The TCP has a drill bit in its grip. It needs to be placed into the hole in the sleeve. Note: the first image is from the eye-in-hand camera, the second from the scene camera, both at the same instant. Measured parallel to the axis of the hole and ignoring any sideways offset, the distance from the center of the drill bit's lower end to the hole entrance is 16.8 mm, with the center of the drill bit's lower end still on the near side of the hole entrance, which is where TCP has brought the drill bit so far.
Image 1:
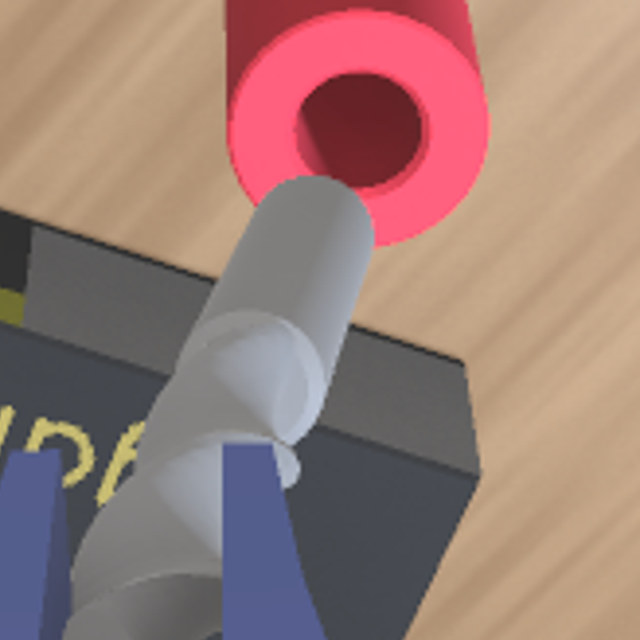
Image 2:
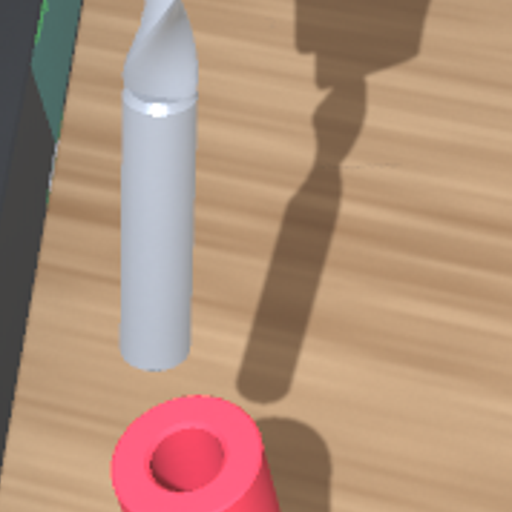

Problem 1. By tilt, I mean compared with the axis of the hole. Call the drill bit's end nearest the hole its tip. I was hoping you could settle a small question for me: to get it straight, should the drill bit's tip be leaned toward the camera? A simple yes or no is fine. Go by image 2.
No

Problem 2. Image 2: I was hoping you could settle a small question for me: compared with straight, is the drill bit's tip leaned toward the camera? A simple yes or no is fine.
Yes

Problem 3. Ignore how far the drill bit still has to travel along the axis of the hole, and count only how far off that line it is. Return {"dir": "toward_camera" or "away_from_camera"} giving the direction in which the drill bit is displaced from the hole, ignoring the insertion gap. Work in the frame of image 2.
{"dir": "away_from_camera"}

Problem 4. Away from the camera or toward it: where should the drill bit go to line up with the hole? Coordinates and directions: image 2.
Toward it

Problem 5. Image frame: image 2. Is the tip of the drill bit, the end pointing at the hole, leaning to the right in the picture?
No
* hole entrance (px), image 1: (358, 134)
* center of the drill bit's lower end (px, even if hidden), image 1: (313, 233)
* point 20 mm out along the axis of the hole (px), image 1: (370, 257)
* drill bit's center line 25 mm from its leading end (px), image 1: (275, 323)
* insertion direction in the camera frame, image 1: [0.01, -0.45, 0.89]
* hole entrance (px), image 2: (186, 456)
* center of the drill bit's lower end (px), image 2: (155, 352)
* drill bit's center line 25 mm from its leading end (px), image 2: (158, 190)
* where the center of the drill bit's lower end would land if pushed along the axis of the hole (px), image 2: (179, 433)
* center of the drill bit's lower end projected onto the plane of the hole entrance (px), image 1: (306, 132)
